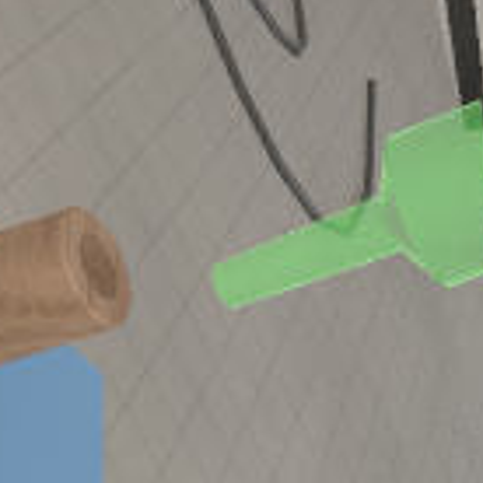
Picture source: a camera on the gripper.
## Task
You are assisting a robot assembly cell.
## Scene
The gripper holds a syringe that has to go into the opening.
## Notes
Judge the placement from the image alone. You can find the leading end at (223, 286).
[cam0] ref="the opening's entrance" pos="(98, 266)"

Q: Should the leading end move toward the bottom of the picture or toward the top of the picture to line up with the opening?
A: Up

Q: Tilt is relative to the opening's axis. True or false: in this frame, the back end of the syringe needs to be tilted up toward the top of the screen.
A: False

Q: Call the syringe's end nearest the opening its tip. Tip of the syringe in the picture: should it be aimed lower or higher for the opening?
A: higher
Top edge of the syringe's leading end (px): (214, 265)
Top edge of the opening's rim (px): (86, 232)
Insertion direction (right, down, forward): [-0.95, 0.27, 0.17]
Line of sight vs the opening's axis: 65°
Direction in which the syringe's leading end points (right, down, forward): [-0.93, 0.32, 0.19]
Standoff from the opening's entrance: 11.7 mm
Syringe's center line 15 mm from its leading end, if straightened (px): (366, 241)
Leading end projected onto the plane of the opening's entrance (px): (116, 321)
